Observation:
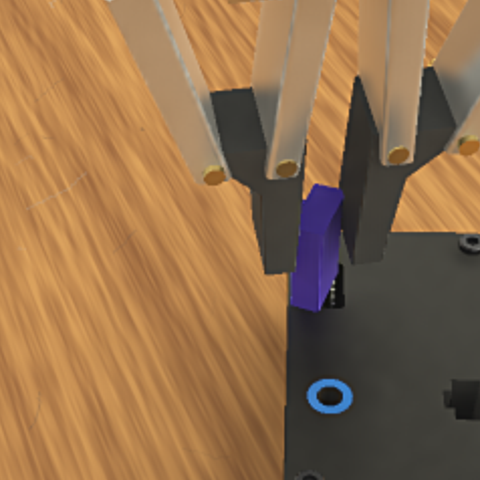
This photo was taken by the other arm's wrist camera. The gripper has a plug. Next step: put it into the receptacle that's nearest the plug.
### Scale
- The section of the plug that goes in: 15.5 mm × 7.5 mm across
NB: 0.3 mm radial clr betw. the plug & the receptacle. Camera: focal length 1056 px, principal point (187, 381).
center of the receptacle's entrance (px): (328, 285)
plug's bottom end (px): (314, 288)
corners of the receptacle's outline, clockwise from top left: (312, 263), (343, 263), (344, 308), (312, 307)
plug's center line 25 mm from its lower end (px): (318, 213)
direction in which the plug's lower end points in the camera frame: [0.05, 0.64, 0.76]
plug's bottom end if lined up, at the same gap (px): (328, 284)

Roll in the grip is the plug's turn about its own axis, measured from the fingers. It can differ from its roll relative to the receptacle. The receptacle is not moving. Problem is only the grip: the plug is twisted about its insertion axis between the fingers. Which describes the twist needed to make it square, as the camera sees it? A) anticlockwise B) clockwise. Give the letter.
A

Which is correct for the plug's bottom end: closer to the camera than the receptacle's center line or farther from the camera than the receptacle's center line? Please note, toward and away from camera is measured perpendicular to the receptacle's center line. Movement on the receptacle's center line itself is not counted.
closer

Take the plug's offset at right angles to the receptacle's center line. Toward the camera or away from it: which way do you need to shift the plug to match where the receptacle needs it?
Away

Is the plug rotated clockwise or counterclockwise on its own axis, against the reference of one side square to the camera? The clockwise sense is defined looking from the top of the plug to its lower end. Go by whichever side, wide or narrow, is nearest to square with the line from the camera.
clockwise

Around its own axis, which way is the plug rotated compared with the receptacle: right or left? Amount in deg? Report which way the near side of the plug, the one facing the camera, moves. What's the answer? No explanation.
left, 19°

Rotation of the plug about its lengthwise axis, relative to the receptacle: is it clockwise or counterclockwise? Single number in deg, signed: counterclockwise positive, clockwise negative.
-19
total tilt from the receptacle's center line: 0°
